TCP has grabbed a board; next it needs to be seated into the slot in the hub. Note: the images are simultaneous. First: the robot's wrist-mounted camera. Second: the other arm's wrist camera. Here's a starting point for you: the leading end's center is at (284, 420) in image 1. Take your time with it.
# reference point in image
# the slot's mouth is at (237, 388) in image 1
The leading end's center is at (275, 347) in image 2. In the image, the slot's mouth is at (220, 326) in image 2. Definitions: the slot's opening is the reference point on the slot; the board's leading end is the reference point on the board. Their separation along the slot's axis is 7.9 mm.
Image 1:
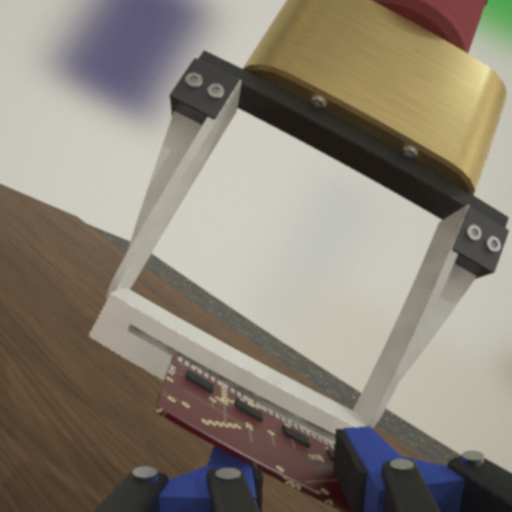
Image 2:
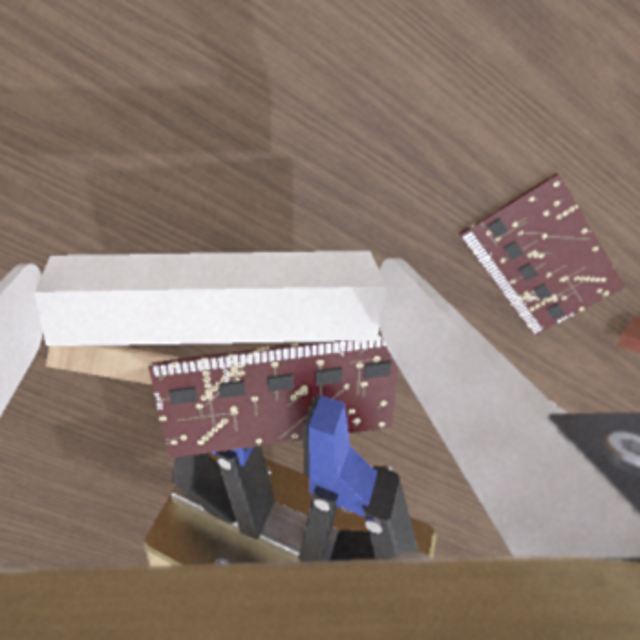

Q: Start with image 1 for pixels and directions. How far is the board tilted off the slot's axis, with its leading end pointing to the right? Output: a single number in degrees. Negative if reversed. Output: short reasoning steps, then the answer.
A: Leading end at (284, 420)
30 mm back along its center line: (300, 469)
If it were straight, that would be at (288, 464)
The difference has a component of 11.6 px to the right
At about 4.56 px/mm, that's 11.6 / 4.56 = 2.5 mm
Its rear end leans asin(2.5 / 30) = 5° that way, so its leading end points to the left
So: -5

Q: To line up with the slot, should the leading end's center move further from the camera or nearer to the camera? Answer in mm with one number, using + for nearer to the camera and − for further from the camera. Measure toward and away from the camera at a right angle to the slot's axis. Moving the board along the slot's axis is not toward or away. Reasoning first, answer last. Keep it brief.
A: Image 1: leading end at (284, 420), slot at (237, 388)
Image 2: leading end at (275, 347), slot at (220, 326)
Let g be the gap along the axis, d the offset away from image 1's camera, and s the offset to the right in image 1
s ≈ 13.3 mm
In image 1 it looks 6.7 mm out along the axis: 0.27 g + 0.95 d - 0.15 s = 6.7
In image 2 it looks 5.6 mm out along the axis: 0.73 g - 0.61 d + 0.31 s = 5.6
Solving: g = 7.8 mm, d = 6.9 mm
So: +6.9

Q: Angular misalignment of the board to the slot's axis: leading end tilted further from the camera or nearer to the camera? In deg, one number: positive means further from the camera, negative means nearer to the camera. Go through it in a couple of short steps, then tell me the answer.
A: Leading end at (284, 420)
30 mm back along its center line: (300, 469)
If it were straight, that would be at (288, 464)
The difference has a component of 5.1 px further from the camera
At about 4.06 px/mm, that's 5.1 / 4.06 = 1.3 mm
Its rear end leans asin(1.3 / 30) = 2° that way, so its leading end points nearer to the camera
So: -2

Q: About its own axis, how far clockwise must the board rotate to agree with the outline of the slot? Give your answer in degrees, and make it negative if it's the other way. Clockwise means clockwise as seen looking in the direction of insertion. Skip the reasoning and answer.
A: -3

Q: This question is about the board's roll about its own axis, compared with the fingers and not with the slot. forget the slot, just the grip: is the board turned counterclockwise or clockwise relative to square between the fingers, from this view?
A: clockwise

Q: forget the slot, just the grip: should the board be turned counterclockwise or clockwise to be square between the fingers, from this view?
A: counterclockwise
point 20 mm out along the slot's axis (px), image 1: (233, 409)
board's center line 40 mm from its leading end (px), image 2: (280, 440)
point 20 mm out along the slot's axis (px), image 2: (220, 378)
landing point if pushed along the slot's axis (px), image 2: (276, 326)
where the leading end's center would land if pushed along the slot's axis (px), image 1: (283, 412)

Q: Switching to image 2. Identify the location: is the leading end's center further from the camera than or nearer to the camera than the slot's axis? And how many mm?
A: further, 1.2 mm

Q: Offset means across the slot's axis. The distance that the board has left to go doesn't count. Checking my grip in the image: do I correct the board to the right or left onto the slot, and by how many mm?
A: Left, 14.9 mm

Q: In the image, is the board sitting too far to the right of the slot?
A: Yes
